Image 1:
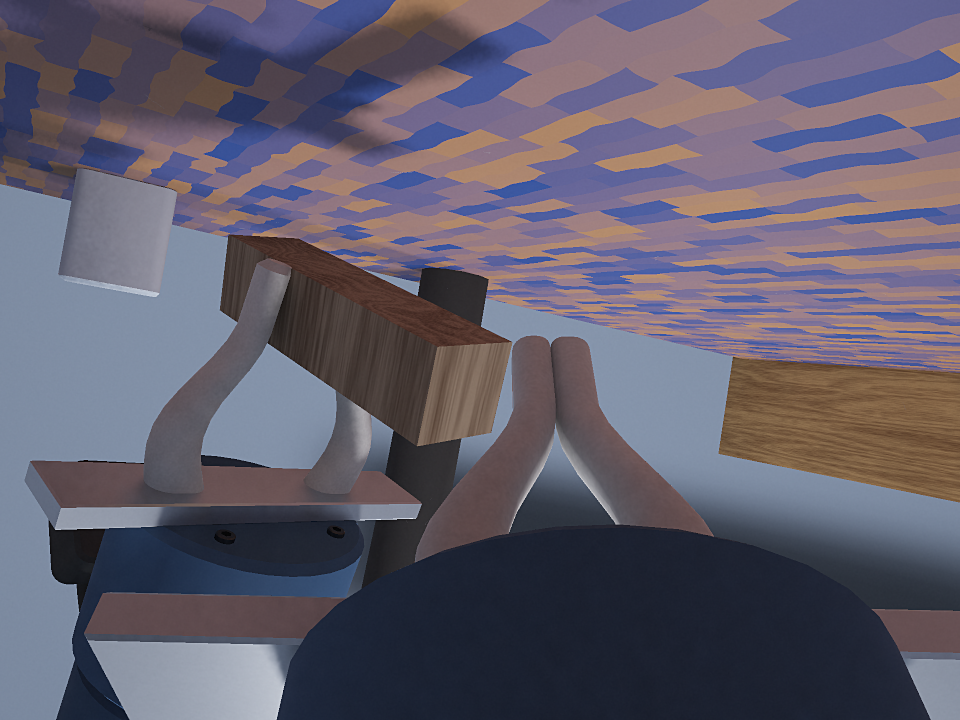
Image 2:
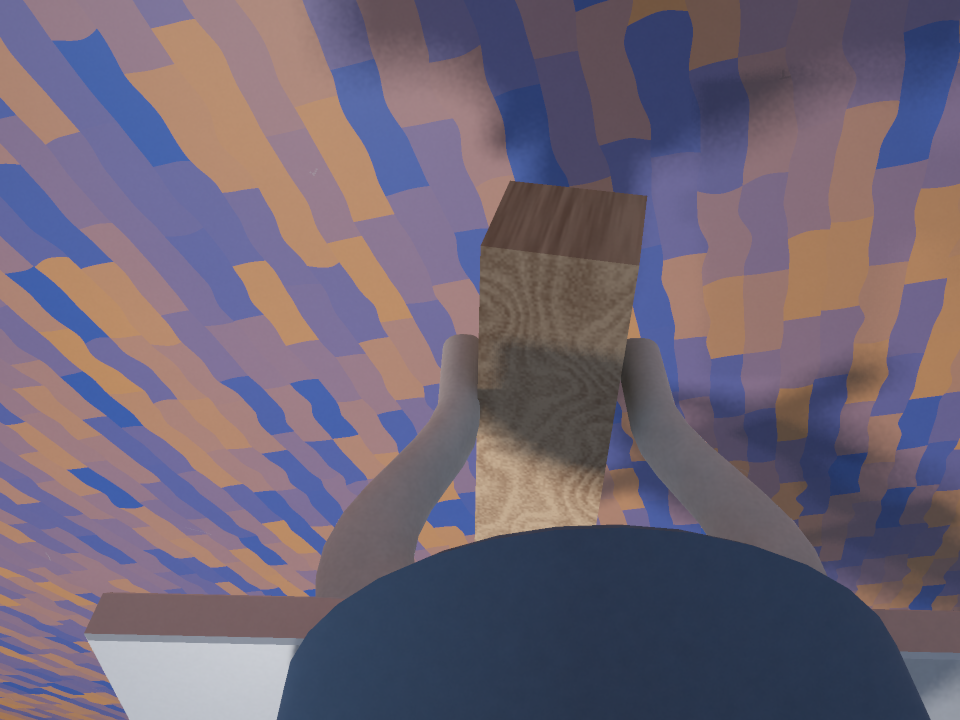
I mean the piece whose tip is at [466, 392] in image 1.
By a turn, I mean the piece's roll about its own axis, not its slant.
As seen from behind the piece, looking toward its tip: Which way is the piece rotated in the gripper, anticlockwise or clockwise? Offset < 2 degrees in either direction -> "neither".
clockwise

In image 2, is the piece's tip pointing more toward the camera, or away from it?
away
